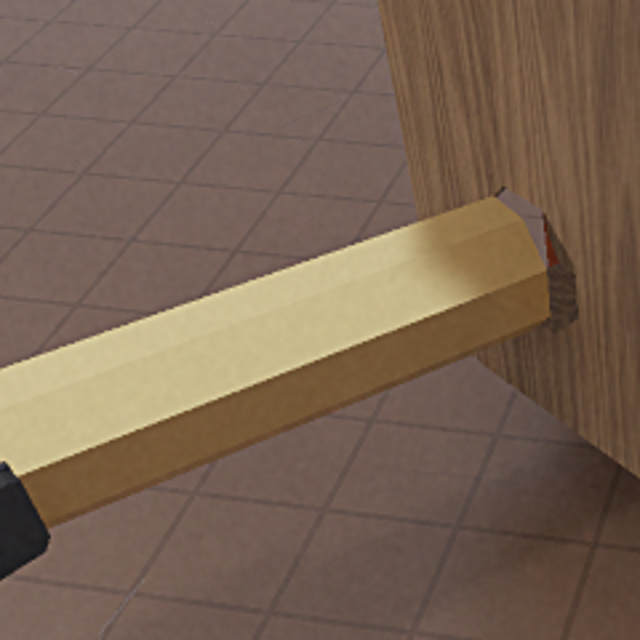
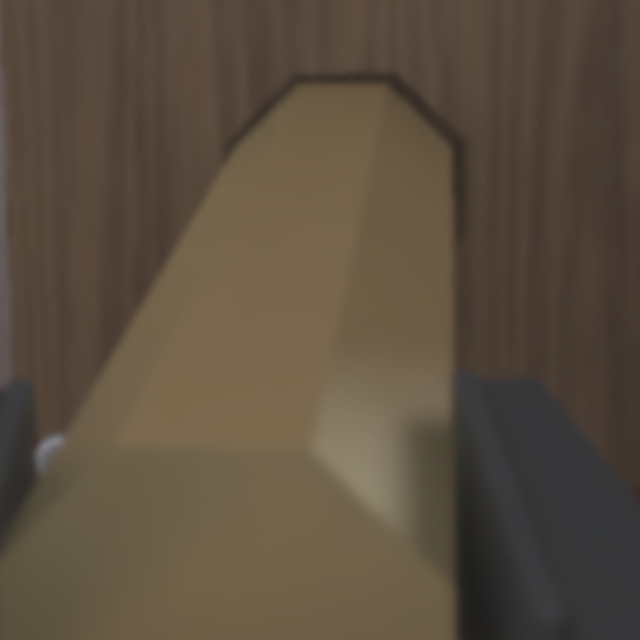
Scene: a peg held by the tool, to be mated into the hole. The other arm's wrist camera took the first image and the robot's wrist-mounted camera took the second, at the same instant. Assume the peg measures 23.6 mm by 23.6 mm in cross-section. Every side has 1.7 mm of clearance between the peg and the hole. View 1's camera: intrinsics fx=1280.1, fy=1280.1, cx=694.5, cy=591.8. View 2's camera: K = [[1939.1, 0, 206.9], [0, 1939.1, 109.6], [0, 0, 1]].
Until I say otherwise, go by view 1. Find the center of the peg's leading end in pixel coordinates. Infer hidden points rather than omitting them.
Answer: (513, 264)
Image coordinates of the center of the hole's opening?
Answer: (530, 262)
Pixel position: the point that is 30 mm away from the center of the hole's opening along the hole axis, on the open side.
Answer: (397, 330)
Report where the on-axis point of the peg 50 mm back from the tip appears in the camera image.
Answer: (261, 361)
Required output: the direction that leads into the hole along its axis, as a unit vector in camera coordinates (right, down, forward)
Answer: [0.72, -0.52, 0.46]
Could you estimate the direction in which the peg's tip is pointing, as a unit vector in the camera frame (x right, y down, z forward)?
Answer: [0.79, -0.44, 0.43]
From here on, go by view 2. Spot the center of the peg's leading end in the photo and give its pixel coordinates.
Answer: (343, 191)
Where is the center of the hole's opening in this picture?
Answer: (345, 192)
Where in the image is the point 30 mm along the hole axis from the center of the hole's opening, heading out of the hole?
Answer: (363, 265)
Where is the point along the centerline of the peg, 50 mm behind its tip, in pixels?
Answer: (311, 311)
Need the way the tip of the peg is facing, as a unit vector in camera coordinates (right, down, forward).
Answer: [0.12, -0.16, 0.98]
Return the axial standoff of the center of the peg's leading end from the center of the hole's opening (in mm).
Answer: 3.5 mm
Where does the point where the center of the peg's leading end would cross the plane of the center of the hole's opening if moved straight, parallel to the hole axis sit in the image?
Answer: (341, 183)
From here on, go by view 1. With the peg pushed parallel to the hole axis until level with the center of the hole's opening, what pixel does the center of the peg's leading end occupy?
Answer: (528, 257)
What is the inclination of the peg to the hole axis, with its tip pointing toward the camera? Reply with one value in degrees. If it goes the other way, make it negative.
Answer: 4
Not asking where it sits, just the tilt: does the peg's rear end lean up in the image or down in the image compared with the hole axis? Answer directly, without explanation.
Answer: Up
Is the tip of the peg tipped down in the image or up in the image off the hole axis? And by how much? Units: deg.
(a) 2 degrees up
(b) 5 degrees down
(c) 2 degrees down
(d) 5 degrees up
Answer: b
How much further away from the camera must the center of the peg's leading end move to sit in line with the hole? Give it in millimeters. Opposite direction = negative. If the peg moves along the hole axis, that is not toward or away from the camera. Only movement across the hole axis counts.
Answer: 0.3
